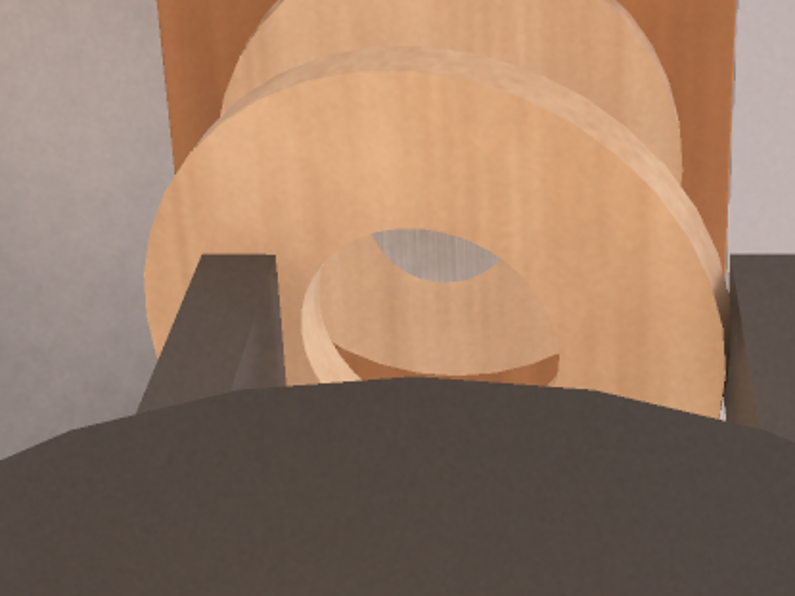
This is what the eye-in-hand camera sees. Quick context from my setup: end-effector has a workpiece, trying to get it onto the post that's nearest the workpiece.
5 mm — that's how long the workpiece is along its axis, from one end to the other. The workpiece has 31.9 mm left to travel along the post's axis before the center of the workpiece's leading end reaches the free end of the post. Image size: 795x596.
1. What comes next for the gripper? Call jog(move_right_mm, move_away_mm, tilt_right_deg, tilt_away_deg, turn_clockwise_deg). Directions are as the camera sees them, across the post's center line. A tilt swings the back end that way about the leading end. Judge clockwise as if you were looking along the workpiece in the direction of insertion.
jog(-1.3, 5.0, 10, -8, 0)

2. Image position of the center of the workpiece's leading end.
(443, 313)

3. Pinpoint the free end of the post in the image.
(443, 214)

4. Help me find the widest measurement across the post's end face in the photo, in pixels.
150

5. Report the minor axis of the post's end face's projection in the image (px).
136

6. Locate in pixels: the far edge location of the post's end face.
(433, 281)

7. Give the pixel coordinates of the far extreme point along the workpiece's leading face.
(416, 532)

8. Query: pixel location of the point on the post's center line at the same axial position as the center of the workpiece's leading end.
(420, 362)

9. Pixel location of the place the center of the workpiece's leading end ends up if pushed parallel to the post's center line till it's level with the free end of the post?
(463, 170)
